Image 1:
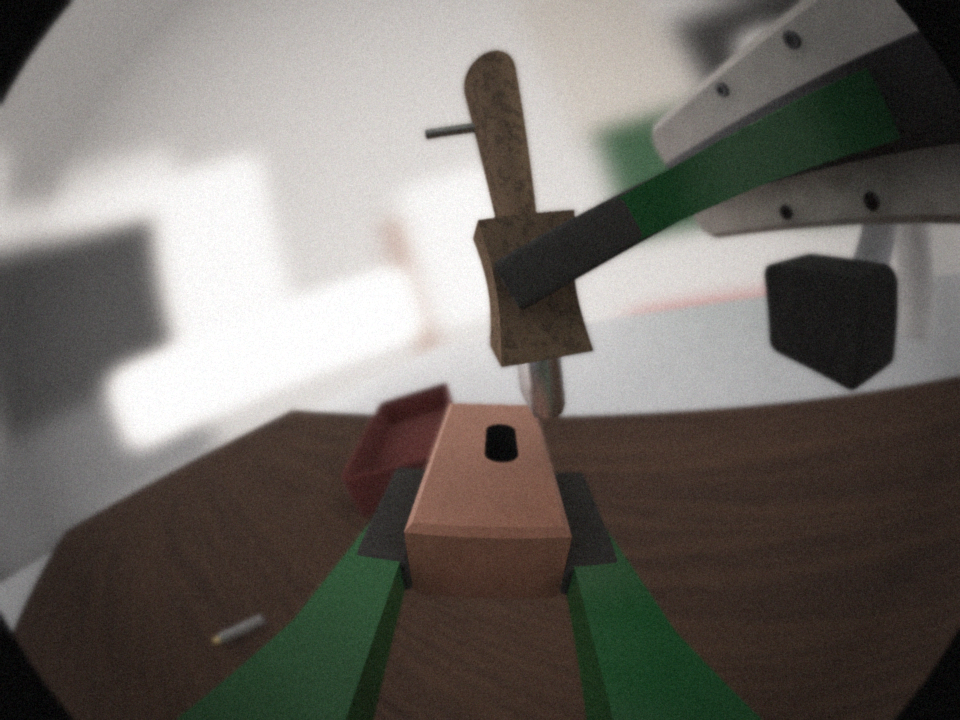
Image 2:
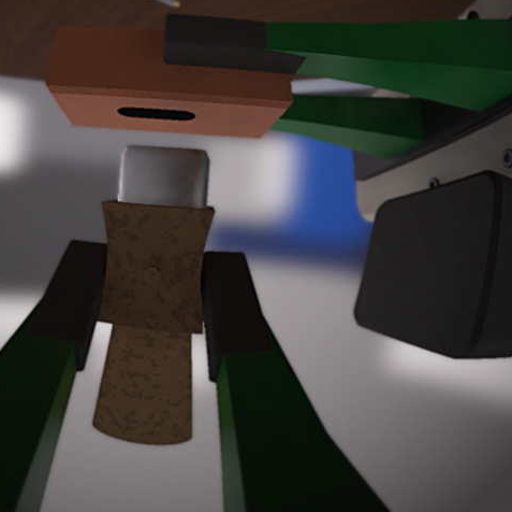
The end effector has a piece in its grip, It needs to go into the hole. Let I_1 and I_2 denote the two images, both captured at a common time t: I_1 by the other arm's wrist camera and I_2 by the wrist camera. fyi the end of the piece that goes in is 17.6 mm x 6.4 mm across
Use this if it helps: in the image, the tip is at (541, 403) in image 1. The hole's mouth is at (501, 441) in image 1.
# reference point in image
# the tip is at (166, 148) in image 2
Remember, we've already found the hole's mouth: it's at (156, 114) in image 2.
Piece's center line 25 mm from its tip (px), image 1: (524, 274)
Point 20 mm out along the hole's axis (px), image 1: (504, 348)
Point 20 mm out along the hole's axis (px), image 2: (149, 202)
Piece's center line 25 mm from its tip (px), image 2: (156, 273)
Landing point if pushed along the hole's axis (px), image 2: (169, 101)
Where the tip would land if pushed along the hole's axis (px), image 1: (538, 447)

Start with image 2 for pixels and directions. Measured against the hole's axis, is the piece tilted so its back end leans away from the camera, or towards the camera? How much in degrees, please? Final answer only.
10° away

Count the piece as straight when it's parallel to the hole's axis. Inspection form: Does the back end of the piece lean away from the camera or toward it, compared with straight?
The back end leans 10° away from the camera.

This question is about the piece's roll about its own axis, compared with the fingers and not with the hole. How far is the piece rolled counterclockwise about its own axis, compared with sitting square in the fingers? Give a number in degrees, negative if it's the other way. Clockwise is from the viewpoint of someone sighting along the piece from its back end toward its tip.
6

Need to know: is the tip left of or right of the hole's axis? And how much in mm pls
3 mm right

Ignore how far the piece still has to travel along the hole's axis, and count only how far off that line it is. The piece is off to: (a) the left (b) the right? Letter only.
b

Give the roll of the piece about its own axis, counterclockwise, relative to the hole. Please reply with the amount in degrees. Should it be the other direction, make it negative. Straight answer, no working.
6

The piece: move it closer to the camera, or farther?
Farther

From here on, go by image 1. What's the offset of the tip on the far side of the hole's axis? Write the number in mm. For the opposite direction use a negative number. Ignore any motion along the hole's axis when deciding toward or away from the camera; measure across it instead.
-2

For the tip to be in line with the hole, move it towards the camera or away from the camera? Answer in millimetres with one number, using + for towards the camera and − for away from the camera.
-2

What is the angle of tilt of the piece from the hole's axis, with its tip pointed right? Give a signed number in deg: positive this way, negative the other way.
10

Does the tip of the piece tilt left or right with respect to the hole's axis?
Right
